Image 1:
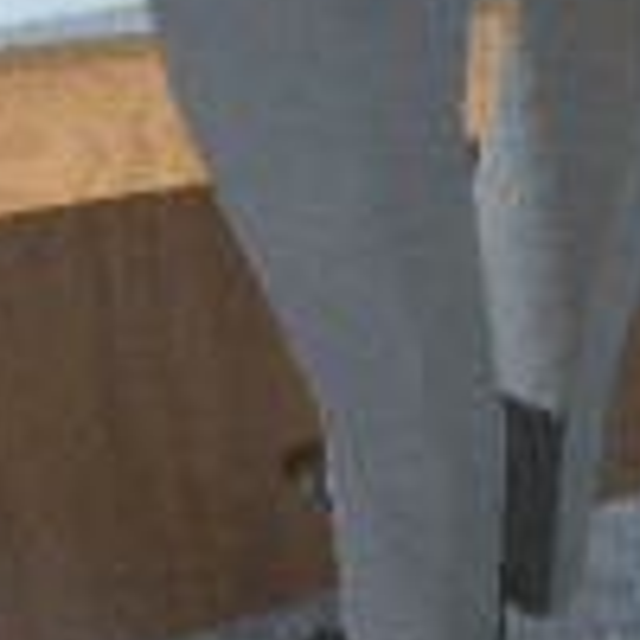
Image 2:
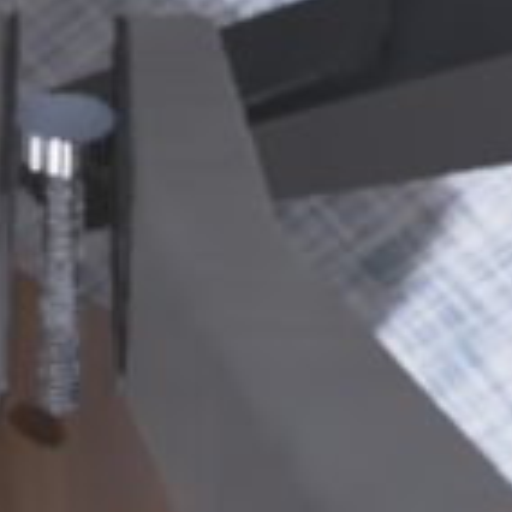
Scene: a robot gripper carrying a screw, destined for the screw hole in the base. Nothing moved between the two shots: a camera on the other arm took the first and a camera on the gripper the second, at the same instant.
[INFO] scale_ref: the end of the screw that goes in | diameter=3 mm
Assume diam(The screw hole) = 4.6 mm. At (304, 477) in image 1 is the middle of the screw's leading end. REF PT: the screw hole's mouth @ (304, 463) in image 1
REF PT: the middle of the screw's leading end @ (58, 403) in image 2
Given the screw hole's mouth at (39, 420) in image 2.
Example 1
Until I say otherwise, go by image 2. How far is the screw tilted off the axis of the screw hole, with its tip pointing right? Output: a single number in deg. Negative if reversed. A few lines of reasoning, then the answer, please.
Tip at (58, 403)
20 mm back along its center line: (63, 163)
If it were straight, that would be at (184, 191)
The difference has a component of 117.4 px left
At about 14.32 px/mm, that's 117.4 / 14.32 = 8.2 mm
Its back end leans asin(8.2 / 20) = 24° that way, so its tip points right
=> 24
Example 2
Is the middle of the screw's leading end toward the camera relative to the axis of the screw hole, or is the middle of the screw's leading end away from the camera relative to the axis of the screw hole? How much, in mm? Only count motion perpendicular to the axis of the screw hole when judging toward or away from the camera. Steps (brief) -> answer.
Image 2: tip at (58, 403), screw hole at (39, 420)
Image 1: tip at (304, 477), screw hole at (304, 463)
Let g be the gap along the axis, d the offset away from image 2's camera, and s the offset to the right in image 2
s ≈ 0.5 mm
In image 2 it looks 1.8 mm out along the axis: 0.84 g + 0.55 d = 1.8
In image 1 it looks -0.8 mm across the axis (right is positive): -0.67 d - 0.74 s = -0.8
Solving: g = 1.7 mm, d = 0.6 mm
=> 0.6 mm away
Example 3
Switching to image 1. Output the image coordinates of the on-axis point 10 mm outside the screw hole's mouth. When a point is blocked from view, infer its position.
(341, 518)
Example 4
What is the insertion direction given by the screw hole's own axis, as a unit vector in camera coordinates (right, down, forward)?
[-0.51, -0.56, 0.65]
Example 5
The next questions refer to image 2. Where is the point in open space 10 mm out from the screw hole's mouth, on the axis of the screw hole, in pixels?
(100, 316)
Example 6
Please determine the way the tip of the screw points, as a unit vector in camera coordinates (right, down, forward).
[-0.02, 0.95, 0.32]
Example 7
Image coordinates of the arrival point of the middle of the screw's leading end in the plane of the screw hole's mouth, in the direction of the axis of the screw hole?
(47, 420)
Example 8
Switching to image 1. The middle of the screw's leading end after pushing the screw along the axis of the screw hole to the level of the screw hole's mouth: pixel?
(297, 468)
